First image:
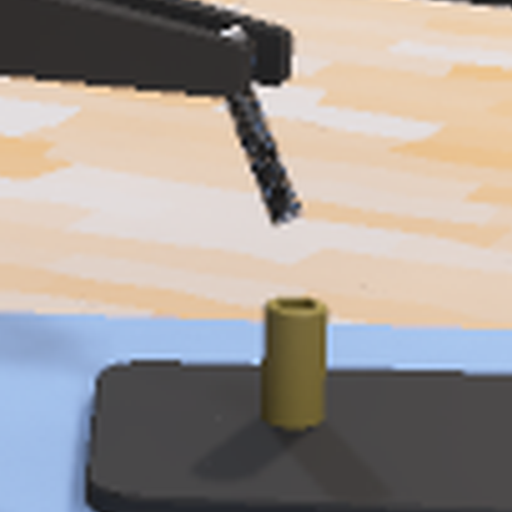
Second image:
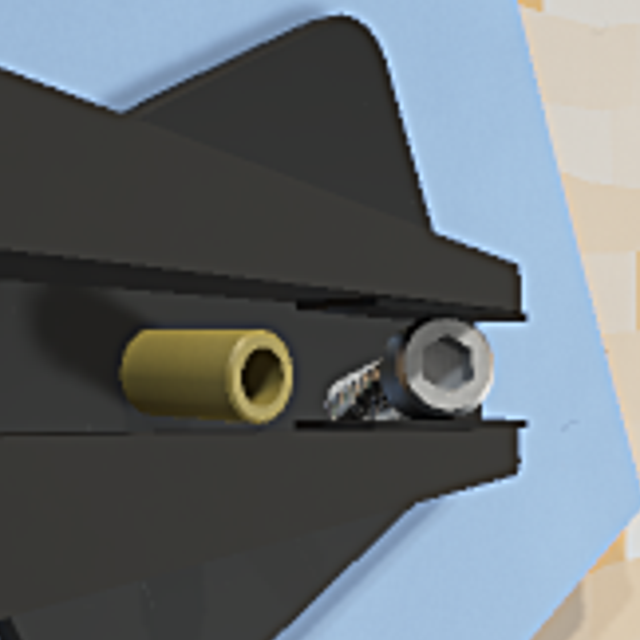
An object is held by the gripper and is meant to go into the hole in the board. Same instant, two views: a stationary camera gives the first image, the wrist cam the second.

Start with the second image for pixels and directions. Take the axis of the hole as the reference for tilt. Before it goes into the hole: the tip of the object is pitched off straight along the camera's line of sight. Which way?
Away from the lens
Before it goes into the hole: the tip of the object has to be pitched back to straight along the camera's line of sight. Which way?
Toward the lens
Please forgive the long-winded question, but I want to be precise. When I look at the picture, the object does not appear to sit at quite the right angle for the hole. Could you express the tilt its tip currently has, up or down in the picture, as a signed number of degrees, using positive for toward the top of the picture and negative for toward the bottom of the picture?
-8°
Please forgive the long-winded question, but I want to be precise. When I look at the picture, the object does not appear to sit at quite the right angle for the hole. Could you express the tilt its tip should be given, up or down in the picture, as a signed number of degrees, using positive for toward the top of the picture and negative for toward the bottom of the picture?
+8°
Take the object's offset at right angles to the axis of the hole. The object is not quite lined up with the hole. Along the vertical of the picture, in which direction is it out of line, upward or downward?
Downward
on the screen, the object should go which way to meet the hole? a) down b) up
b
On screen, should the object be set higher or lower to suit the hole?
higher
